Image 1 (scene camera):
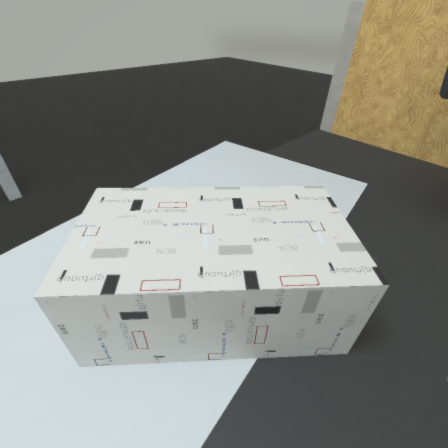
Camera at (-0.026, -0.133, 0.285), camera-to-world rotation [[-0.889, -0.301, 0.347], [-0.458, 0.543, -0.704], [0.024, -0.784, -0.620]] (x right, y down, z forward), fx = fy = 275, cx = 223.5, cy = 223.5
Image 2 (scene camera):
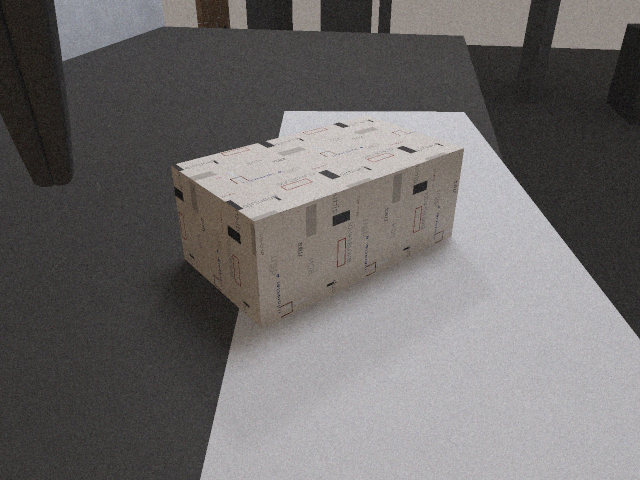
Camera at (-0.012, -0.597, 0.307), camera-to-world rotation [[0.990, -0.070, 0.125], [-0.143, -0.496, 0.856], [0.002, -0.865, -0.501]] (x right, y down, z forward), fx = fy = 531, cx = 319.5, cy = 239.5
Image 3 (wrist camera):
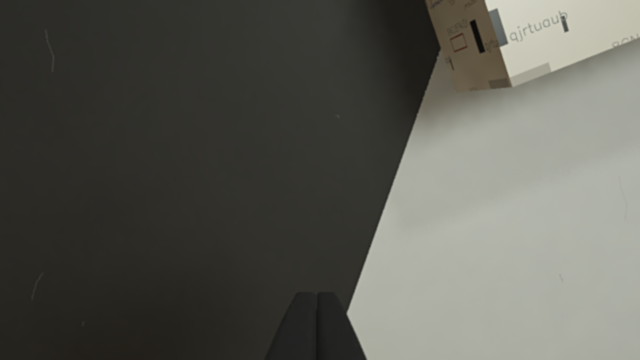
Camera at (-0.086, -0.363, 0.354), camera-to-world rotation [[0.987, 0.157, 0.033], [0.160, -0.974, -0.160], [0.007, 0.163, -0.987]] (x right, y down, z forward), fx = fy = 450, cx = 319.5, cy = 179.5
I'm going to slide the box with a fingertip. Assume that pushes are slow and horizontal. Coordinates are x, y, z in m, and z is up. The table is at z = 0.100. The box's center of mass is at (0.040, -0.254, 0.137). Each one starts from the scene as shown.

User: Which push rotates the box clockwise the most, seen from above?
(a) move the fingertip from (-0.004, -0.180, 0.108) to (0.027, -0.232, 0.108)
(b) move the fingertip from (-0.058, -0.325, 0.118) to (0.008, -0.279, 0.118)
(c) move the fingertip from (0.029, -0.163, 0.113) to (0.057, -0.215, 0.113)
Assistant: (c)

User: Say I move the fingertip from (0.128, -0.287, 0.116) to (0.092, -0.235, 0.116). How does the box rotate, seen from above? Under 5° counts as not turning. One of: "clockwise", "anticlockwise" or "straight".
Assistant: anticlockwise

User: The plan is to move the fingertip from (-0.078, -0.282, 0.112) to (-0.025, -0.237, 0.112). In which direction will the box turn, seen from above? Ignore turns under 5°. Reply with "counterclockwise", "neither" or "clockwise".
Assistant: clockwise

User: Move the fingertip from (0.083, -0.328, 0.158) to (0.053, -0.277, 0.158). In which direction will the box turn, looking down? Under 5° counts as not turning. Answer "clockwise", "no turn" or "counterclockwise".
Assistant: no turn

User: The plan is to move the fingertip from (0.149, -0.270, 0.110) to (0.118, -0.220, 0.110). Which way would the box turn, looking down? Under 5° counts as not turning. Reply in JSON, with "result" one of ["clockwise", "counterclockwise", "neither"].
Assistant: {"result": "counterclockwise"}
